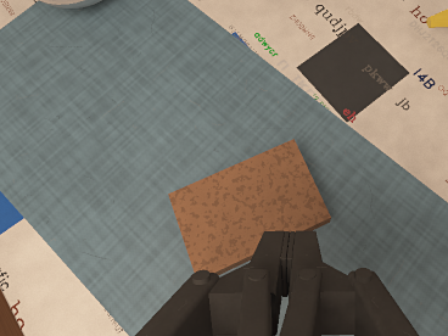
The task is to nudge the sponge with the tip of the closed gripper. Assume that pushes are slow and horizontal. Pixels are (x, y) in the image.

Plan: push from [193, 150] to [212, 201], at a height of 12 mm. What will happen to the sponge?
It slides, and turns counterclockwise by about 30° (seen from above).
